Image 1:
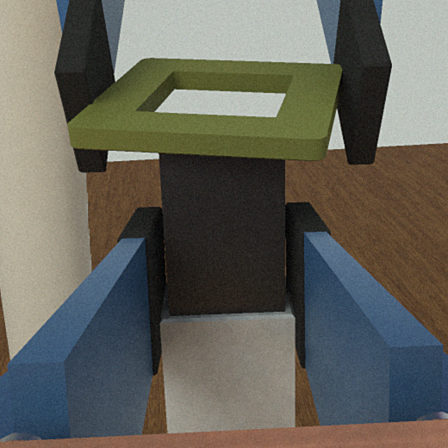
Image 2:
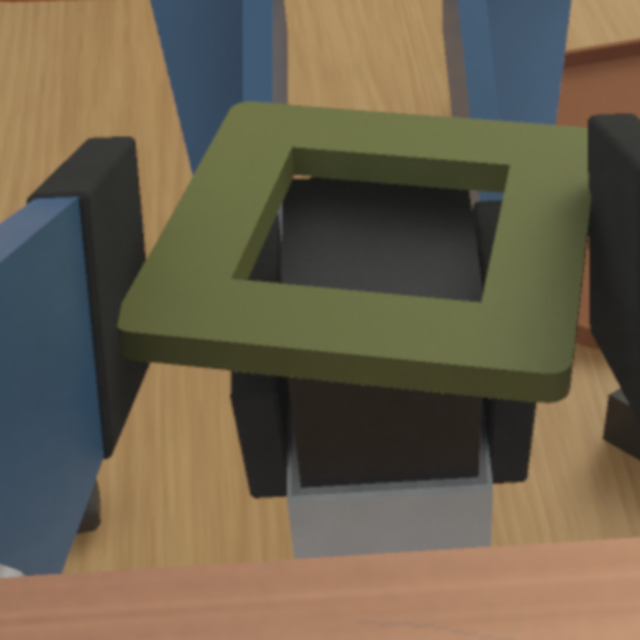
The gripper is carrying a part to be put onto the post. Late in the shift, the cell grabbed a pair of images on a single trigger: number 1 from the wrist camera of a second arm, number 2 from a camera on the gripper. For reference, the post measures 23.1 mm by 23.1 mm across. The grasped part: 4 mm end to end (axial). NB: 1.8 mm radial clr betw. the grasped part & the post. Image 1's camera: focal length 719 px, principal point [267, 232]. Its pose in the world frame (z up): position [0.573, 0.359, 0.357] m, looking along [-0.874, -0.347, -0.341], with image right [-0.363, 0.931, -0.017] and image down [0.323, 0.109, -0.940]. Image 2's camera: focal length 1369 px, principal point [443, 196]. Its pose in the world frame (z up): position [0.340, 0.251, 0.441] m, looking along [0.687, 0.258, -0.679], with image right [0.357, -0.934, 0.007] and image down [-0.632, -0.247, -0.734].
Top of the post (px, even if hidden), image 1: [221, 137]
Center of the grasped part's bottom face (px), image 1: [220, 111]
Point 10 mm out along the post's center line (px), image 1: [219, 87]
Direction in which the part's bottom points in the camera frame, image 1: [0.01, 0.88, 0.48]
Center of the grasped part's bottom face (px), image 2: [379, 248]
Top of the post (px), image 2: [378, 238]
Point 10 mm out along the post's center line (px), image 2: [376, 176]
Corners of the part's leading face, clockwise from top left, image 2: [237, 127], [596, 156], [568, 407], [112, 360]
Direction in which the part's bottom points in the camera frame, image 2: [0.00, 0.83, 0.56]
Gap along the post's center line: 4.2 mm
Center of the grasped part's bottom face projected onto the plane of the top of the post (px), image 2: [380, 273]
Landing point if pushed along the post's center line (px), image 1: [221, 131]
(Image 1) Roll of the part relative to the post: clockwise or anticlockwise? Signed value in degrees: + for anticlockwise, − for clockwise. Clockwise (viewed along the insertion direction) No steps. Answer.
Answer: -13
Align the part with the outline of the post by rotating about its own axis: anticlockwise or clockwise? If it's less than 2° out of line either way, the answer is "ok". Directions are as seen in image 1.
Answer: Anticlockwise
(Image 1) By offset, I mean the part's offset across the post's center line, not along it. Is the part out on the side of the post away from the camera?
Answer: Yes
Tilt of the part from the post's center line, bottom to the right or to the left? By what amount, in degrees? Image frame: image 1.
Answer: 0°
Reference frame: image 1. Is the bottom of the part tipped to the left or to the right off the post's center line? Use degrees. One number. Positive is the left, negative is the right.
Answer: 0
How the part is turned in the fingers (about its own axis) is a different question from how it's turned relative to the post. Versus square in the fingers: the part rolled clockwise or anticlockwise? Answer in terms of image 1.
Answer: Clockwise
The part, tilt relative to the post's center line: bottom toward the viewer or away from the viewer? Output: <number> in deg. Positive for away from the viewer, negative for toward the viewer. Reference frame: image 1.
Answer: 9
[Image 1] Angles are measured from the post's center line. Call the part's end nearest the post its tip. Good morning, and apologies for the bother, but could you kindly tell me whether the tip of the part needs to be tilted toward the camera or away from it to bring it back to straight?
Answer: Toward
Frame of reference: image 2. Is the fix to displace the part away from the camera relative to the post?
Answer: Yes
